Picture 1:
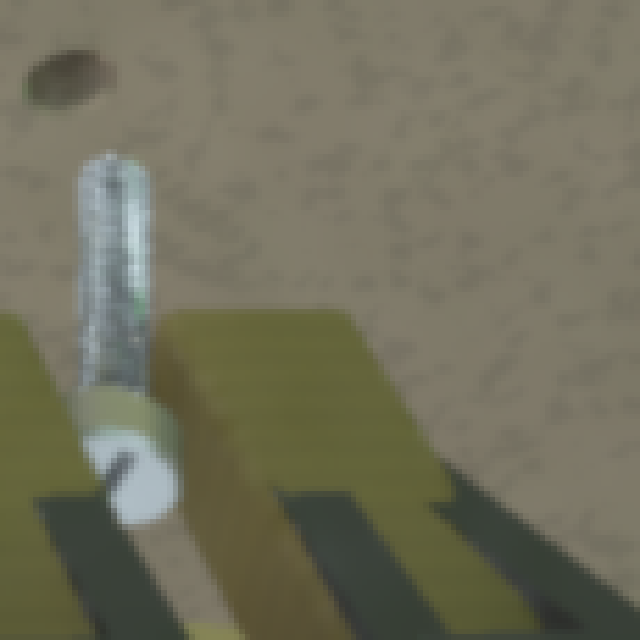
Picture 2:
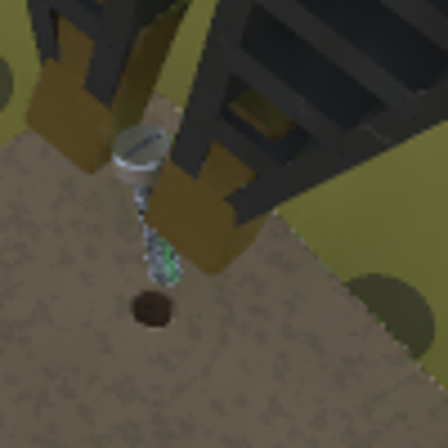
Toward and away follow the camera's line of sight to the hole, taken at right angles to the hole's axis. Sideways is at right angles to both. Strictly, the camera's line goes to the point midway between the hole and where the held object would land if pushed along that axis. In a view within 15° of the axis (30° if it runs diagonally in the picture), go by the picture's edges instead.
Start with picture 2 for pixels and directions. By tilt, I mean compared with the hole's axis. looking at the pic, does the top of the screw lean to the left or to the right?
left
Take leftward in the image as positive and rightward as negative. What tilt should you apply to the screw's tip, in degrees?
19.4°
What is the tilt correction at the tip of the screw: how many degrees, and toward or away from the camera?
7.6° away from the camera
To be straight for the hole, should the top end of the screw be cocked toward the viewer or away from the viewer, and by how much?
Toward the viewer, 7.6°
